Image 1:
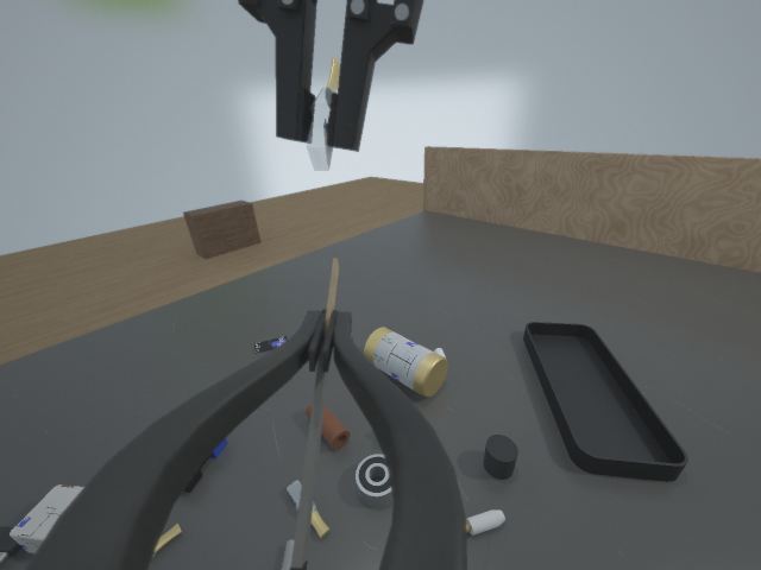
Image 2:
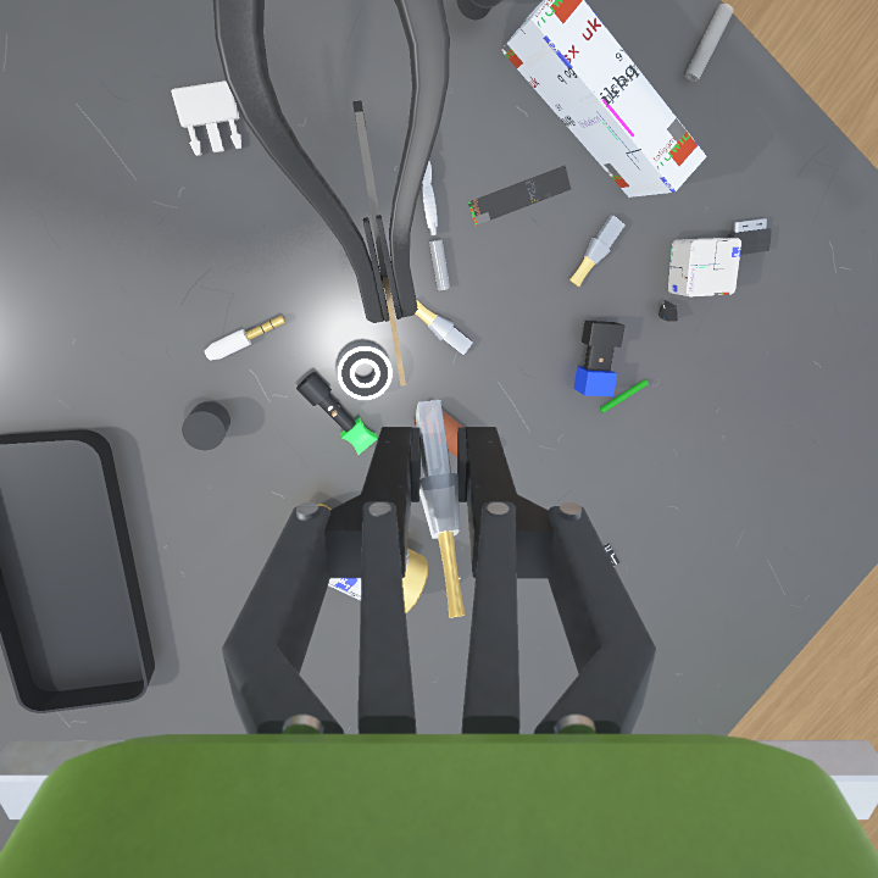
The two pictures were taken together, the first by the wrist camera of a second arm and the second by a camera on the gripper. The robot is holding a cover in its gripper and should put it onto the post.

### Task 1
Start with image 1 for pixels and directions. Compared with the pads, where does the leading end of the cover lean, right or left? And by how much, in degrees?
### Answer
8 degrees right
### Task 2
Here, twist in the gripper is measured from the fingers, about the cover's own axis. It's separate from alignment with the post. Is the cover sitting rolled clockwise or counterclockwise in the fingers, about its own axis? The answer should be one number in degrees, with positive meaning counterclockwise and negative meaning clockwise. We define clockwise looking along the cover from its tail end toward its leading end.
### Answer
-5
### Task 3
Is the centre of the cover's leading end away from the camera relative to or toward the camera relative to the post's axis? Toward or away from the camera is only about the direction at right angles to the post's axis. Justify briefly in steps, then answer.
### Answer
Image 1: leading end at [318, 159], post at [336, 262]
Image 2: leading end at [427, 408], post at [402, 382]
Let g be the gap along the axis, d the offset away from image 1's camera, and s the offset to the right in image 1
s ≈ -13.8 mm
In image 1 it looks 38.9 mm out along the axis: 0.84 g - 0.54 d - 0.03 s = 38.9
In image 2 it looks 8.2 mm out along the axis: 0.95 g + 0.31 d + 0.07 s = 8.2
Solving: g = 21.8 mm, d = -37.3 mm
Final answer: Toward
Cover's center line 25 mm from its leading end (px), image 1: [326, 115]
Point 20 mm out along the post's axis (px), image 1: [340, 228]
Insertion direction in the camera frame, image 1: [-0.04, 0.88, -0.48]
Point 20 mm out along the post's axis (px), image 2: [411, 436]
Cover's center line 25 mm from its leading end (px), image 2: [439, 495]
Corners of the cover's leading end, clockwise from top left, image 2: [417, 401], [440, 398], [436, 414], [415, 417]
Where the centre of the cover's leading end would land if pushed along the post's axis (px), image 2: [415, 335]
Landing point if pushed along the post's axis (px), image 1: [310, 202]
